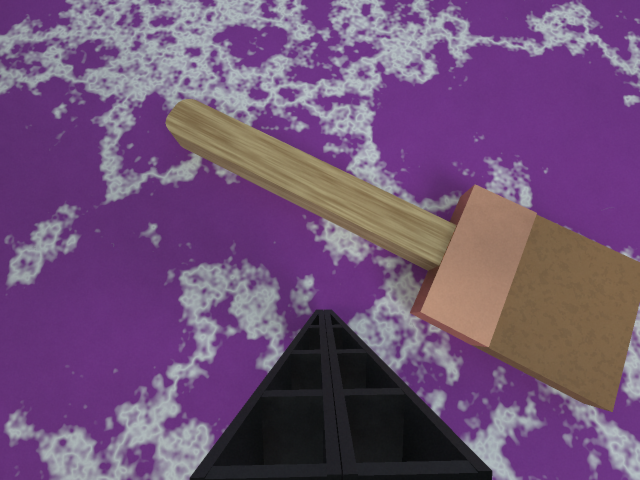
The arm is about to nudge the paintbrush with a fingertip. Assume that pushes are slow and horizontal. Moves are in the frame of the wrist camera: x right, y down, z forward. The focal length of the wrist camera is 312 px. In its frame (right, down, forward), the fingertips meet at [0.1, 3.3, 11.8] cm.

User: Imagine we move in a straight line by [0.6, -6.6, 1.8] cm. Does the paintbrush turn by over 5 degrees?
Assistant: Yes.

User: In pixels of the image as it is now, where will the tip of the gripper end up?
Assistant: [336, 166]
